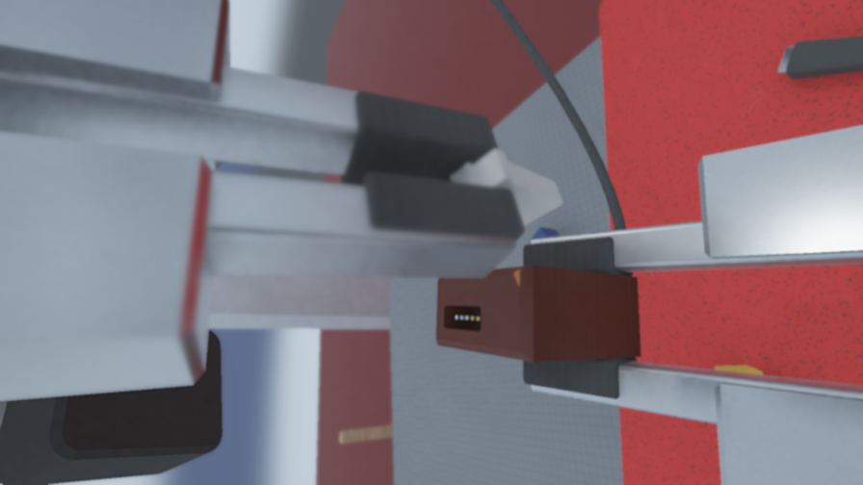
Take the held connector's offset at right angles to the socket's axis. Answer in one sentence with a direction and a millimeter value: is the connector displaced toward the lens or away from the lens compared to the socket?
It is displaced 19 mm toward the lens.

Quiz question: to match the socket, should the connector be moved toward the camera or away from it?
Away from it

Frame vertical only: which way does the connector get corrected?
Toward the bottom

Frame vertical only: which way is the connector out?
Toward the top

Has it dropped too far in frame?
No

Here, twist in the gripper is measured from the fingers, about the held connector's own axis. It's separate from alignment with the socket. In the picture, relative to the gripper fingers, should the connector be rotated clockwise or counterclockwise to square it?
It should be rotated counterclockwise.

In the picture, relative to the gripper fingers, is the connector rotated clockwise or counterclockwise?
It's rotated clockwise.

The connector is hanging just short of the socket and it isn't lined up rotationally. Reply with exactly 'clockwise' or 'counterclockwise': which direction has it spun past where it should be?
counterclockwise

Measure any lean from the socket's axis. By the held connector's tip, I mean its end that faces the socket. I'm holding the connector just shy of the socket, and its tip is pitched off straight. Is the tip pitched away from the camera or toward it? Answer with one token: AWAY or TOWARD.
AWAY

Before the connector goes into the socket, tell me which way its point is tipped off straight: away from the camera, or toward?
Away

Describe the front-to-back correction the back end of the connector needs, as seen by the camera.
Leaning away from the camera
